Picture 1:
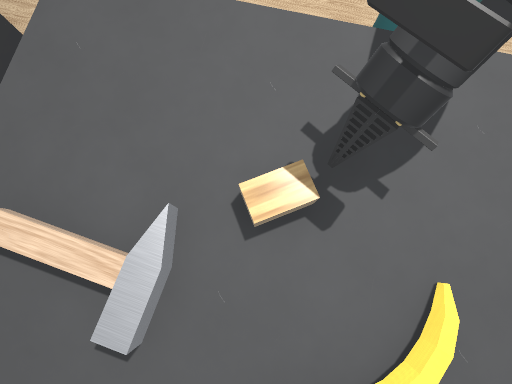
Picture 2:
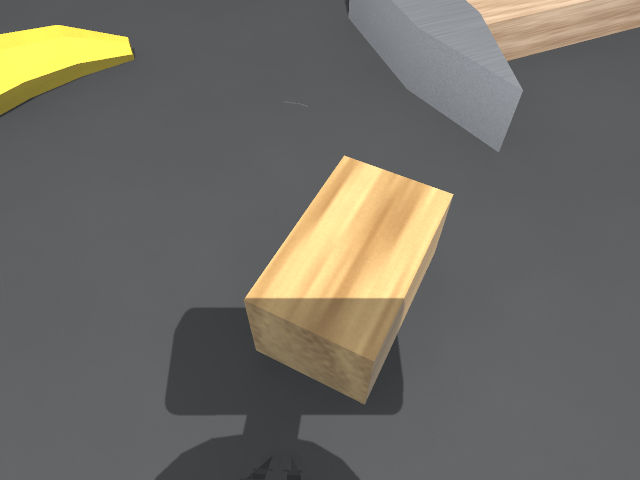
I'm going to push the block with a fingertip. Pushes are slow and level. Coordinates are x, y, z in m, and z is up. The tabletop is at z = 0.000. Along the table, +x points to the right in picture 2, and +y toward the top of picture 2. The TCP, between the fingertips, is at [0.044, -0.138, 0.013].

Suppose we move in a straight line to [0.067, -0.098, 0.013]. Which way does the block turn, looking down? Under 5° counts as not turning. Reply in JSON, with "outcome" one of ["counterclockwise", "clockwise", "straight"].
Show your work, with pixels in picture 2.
The push goes from [283, 474] to [365, 329].
In picture 2, it goes mostly up.
The center of mass is at [353, 272]. Projected to the push's height, it's at [353, 277].
The push's line passes right of the center of mass.
Pushing up, right of the center of mass, turns it counterclockwise.
Answer: {"outcome": "counterclockwise"}
